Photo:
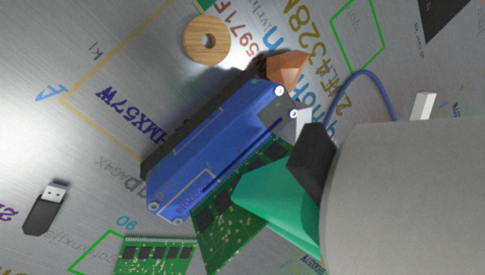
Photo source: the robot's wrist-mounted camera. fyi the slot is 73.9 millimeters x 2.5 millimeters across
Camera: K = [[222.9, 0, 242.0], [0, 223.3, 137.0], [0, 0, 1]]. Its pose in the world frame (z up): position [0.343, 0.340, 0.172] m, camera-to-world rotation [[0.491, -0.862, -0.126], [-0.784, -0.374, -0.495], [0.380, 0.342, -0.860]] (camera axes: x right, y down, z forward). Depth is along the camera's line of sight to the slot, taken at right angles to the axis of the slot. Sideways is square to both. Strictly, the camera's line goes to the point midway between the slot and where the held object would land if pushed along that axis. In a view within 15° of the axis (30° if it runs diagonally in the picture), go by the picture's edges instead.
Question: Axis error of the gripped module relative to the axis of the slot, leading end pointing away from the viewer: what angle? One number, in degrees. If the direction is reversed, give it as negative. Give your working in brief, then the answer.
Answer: Leading end at (232, 171)
30 mm back along its center line: (251, 198)
If it were straight, that would be at (251, 198)
The difference has a component of 0.0 px toward the viewer
At about 1.41 px/mm, that's 0.0 / 1.41 = 0.0 mm
Its tail end leans asin(0.0 / 30) = 0° that way
=> 0
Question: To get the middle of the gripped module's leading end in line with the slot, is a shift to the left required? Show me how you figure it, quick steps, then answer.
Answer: Leading end at (232, 171), slot at (242, 154)
Gap along the axis ≈ 8.3 mm
Pushed straight in, it lands at (227, 165)
Its miss has a component of 18.2 px to the left
Scale that way ≈ 1.47 px/mm
Offset = 18.2 / 1.47 = 12.4 mm
=> No
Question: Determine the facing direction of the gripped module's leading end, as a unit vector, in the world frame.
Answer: [0.00, 0.00, -1.00]
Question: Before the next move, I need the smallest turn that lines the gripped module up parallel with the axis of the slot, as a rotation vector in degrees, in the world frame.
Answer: [0, 0, 0]
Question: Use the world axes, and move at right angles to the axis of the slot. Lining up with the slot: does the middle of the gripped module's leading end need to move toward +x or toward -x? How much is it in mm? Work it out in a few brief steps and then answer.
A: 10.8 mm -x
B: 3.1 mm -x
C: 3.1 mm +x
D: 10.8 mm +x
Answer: Move to the right ≈ 12.3 mm, along [0.91, -0.41, 0.00]
Move away from the viewer ≈ 0.9 mm, along [-0.41, -0.91, 0.00]
x: 12.3 × 0.91 + 0.9 × -0.41 = 10.8 mm
=> D
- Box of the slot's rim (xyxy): [201, 117, 281, 192]
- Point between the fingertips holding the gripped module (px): (245, 194)
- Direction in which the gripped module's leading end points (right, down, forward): [-0.38, -0.34, 0.86]
